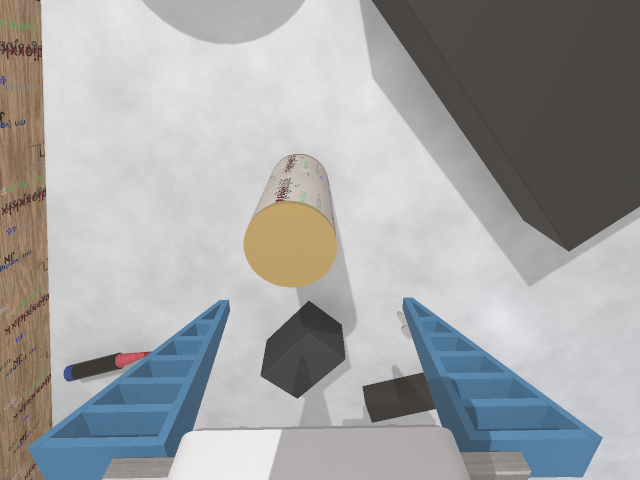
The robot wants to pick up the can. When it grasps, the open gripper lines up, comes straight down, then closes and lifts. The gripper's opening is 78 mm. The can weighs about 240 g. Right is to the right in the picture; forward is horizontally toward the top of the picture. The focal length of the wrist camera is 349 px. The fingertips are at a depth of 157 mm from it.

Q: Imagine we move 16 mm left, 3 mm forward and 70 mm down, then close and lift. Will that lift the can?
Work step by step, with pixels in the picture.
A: Open fingertips: (227, 235) and (351, 234)
Their height above the table: 112 mm
Way in: clear.
The fingers overlap it by 22 mm from their tips.
Width at the pads: 52 mm
Once gripped, the pads press on it head-on.
Weight: about 240 g
Center of mass: (296, 207), 2 mm horizontally from the middle of where it's gripped
The pads can hold that.
Answer: Yes.

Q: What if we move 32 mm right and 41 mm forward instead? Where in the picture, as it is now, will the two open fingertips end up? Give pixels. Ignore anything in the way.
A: (298, 219) and (492, 217)

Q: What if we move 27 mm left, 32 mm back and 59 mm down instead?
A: (212, 291) and (334, 290)

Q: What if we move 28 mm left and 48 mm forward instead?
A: (144, 203) and (344, 201)

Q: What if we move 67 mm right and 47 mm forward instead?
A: (387, 204) and (583, 202)

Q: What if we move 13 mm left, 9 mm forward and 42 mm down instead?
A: (220, 246) and (363, 245)

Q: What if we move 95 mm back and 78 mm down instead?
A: (265, 347) and (367, 346)

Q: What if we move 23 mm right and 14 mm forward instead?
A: (279, 278) and (458, 275)

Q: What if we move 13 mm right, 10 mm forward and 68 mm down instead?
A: (272, 225) and (399, 223)
